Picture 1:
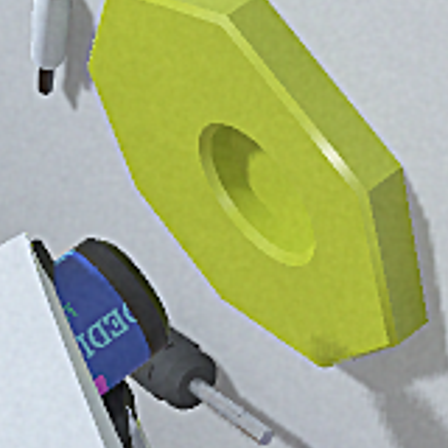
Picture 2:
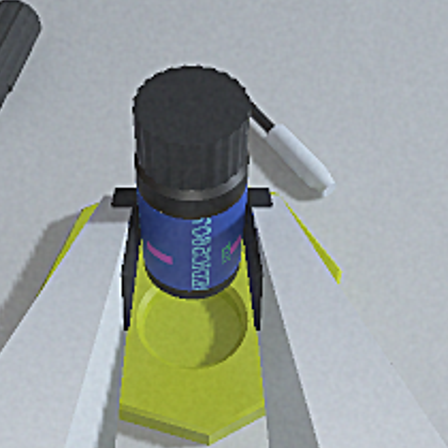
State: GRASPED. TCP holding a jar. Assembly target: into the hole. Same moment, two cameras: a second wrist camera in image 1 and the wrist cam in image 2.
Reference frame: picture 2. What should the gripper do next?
It's lined up and straight, so push it straight in.

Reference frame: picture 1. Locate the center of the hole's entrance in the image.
(253, 196)

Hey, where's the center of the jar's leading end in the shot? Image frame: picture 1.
(134, 286)

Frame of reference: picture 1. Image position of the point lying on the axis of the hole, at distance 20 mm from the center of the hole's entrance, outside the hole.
(164, 261)

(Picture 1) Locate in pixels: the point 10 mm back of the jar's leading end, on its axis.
(87, 321)

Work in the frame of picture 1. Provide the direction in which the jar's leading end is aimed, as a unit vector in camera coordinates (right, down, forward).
[0.80, -0.58, 0.17]

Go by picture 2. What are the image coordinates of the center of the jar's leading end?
(192, 263)

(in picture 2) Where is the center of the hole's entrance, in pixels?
(192, 318)

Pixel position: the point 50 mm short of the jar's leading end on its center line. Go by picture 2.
(191, 104)

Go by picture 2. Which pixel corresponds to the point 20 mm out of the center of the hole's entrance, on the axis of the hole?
(192, 276)

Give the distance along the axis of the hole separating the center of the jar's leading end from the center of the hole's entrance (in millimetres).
27.2 mm

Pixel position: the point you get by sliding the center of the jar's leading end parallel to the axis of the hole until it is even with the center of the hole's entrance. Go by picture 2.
(192, 322)

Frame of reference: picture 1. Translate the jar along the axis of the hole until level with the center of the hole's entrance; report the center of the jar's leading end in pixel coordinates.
(257, 196)

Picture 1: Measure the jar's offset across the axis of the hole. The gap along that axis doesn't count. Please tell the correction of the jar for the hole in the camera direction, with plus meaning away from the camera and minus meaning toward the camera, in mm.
+1.1 mm
